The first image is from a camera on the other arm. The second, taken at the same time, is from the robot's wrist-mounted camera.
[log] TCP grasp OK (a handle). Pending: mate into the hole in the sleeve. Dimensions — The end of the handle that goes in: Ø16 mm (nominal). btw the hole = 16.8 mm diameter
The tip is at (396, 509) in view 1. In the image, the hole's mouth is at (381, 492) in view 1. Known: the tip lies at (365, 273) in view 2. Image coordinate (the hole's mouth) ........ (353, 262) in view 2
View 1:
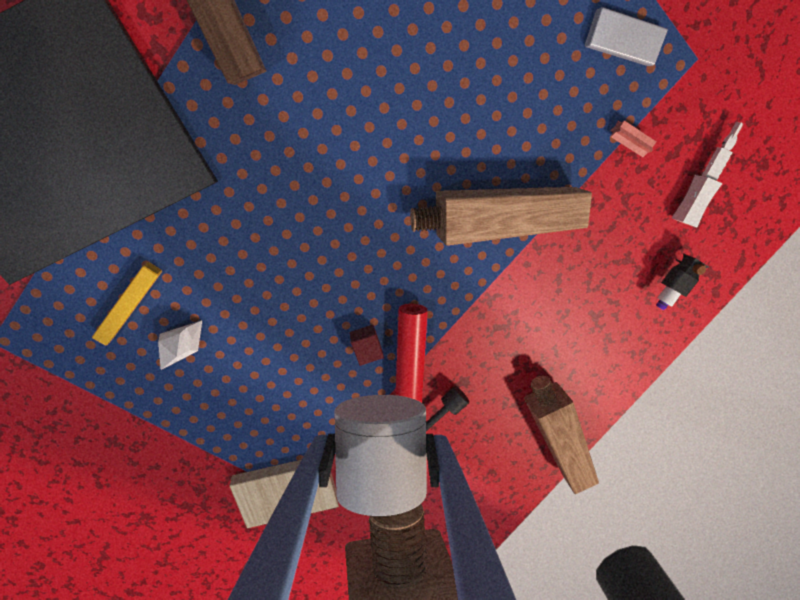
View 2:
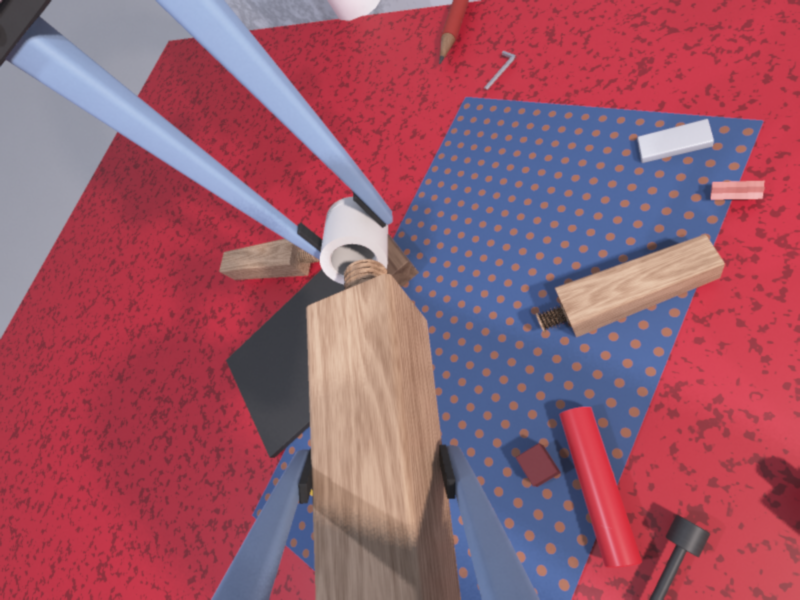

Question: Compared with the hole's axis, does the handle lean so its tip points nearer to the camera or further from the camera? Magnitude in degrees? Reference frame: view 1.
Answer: nearer, 5°

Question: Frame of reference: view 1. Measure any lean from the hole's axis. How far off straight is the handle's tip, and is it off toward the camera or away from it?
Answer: 5°, toward the camera
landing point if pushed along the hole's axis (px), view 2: (366, 261)

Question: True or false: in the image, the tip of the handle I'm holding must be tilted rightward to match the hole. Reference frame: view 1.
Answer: True

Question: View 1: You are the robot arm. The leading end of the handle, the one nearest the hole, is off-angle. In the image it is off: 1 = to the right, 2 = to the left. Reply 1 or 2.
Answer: 2
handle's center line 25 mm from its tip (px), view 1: (401, 586)
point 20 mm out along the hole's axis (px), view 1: (382, 560)

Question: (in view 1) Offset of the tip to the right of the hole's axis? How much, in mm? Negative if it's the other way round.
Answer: 4.0

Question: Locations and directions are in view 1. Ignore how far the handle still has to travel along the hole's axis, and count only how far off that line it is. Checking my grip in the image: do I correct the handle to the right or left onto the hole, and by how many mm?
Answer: Left, 4.0 mm
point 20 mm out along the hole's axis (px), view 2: (350, 302)
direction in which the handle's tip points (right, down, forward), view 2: [-0.10, -0.77, 0.63]
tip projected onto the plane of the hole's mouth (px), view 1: (395, 487)
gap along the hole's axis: 6.3 mm
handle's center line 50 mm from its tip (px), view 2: (375, 398)

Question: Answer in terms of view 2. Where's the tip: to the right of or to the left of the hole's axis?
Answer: right

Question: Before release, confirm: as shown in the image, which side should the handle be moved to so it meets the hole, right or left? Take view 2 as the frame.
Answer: Left
